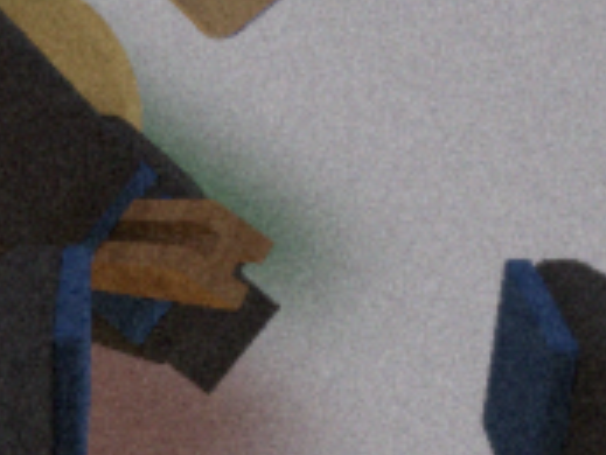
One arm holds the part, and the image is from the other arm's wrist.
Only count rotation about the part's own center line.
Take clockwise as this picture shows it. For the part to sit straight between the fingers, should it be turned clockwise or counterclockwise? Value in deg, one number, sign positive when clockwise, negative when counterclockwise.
4
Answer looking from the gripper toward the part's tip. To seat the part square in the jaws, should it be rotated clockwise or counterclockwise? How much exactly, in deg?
4 degrees counterclockwise
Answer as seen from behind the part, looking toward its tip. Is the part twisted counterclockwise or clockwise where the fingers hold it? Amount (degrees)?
4 degrees clockwise
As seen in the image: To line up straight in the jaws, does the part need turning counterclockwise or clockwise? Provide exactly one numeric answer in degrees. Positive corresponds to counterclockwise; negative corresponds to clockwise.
-4
